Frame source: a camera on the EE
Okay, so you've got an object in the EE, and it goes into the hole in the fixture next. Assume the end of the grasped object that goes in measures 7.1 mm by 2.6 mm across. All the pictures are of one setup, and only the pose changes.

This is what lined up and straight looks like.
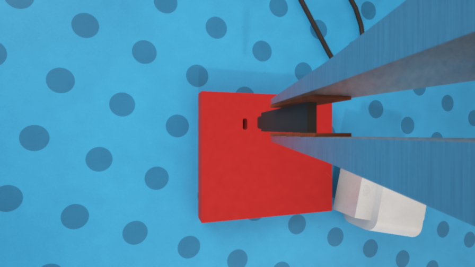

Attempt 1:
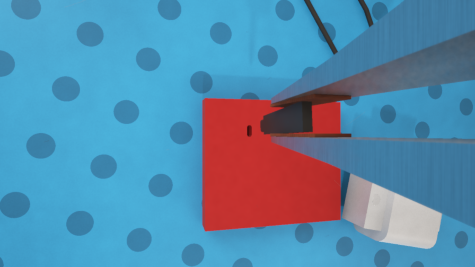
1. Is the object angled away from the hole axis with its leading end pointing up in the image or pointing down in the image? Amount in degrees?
Down, 2.4°
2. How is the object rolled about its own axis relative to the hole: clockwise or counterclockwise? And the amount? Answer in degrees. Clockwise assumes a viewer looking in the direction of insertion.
Counterclockwise, 0.8°
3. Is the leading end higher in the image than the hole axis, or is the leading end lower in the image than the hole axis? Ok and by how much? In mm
Higher, 3 mm
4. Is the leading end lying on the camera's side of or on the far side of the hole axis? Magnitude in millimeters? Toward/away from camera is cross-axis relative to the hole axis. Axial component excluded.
Far side, 2 mm
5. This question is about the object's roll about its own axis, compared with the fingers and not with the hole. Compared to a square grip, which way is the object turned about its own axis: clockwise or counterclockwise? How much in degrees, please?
Counterclockwise, 0.8°
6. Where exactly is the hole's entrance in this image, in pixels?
(249,130)
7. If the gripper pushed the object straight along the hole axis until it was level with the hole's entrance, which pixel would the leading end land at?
(251,126)
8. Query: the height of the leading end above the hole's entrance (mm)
21 mm

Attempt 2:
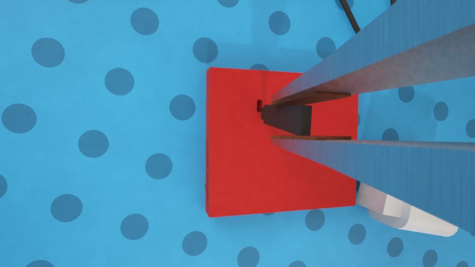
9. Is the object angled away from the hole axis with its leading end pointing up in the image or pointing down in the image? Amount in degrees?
Up, 4.4°
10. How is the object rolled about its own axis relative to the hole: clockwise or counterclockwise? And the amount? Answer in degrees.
0.0°
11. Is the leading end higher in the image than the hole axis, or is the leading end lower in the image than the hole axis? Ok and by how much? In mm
Lower, 4 mm
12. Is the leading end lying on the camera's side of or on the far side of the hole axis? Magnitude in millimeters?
Far side, 1 mm
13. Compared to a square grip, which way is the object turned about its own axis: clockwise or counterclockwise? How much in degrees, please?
Clockwise, 0.3°
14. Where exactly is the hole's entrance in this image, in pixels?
(259,105)
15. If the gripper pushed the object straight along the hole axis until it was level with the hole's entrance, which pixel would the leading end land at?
(262,113)
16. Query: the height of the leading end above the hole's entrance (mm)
0 mm

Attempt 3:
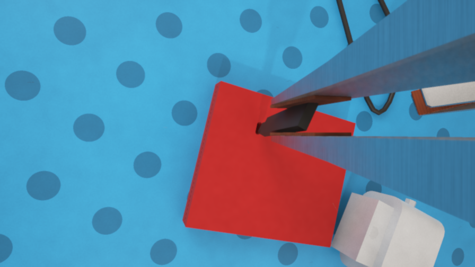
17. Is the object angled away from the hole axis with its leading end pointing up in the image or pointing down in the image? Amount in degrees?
Down, 5.0°
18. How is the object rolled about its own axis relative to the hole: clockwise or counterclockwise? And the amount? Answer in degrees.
Clockwise, 15.0°
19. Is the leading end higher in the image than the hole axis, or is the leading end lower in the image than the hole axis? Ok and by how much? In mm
0 mm
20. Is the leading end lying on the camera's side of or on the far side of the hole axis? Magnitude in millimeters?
0 mm
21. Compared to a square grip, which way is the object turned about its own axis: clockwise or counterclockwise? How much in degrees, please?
Clockwise, 28.6°
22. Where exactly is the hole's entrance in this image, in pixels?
(258,128)
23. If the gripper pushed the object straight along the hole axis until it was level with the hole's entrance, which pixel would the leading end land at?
(258,128)
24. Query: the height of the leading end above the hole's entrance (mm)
4 mm

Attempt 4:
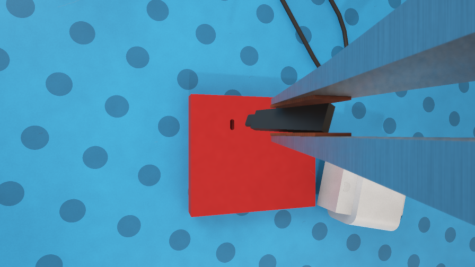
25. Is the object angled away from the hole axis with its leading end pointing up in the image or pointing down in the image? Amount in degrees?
Up, 3.2°
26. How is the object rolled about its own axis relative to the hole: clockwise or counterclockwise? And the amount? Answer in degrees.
Clockwise, 21.4°
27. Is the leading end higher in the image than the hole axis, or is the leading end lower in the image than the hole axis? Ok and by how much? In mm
Higher, 1 mm
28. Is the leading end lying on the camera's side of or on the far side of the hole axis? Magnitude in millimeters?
Camera's side, 3 mm
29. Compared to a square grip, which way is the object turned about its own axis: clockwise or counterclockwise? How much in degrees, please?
Clockwise, 21.2°
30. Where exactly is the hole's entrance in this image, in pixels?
(232,124)
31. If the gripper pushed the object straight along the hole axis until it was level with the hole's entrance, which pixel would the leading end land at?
(227,123)
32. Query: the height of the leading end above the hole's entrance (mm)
41 mm

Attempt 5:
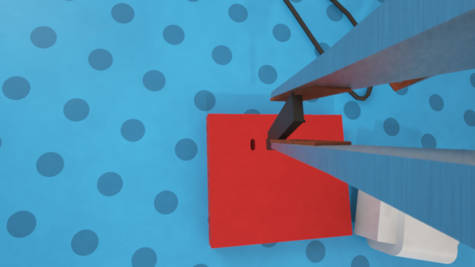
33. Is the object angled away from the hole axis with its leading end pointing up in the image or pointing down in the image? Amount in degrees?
Down, 11.0°
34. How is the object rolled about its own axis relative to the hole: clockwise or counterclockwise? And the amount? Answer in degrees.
Clockwise, 3.4°
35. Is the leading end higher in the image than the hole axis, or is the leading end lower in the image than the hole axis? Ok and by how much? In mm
Lower, 3 mm
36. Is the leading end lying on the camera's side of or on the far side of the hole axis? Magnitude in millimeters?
Far side, 1 mm
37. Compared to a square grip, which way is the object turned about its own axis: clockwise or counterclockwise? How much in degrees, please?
Clockwise, 1.7°
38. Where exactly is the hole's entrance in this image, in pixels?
(252,144)
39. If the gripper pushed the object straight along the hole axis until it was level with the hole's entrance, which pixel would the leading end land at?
(256,148)
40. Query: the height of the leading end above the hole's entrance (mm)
23 mm
